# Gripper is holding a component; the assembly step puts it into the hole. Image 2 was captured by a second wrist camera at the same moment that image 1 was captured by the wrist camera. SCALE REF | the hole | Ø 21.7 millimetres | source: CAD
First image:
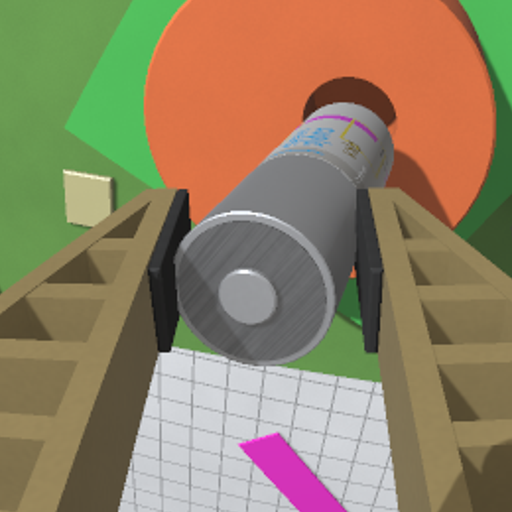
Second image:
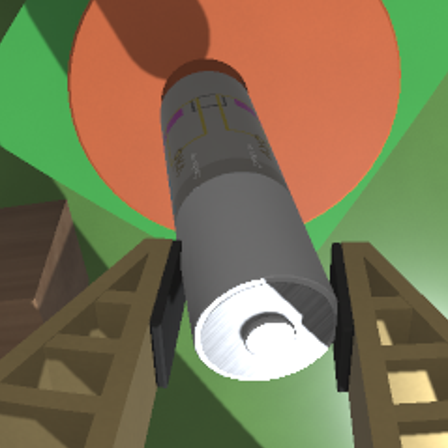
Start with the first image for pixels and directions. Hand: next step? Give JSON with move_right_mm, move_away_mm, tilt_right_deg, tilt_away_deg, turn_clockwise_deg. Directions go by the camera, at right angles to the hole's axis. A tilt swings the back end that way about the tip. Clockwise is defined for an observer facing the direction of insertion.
{"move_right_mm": -0.7, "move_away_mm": -1.0, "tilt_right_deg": 6, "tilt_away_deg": 9, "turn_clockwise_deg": 0}
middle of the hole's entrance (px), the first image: (349, 121)
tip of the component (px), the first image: (345, 150)
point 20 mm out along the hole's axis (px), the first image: (339, 158)
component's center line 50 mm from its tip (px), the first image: (288, 235)
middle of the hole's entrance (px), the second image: (205, 101)
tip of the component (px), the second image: (206, 113)
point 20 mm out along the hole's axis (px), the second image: (210, 126)
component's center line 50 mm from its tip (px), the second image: (243, 248)
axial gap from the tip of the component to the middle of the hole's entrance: 13.7 mm
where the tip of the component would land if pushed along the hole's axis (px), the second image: (203, 97)
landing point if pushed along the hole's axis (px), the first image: (351, 126)
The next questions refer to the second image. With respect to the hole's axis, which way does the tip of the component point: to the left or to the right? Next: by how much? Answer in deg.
left, 2°
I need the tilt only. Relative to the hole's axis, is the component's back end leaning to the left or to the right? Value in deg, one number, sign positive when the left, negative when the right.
-2
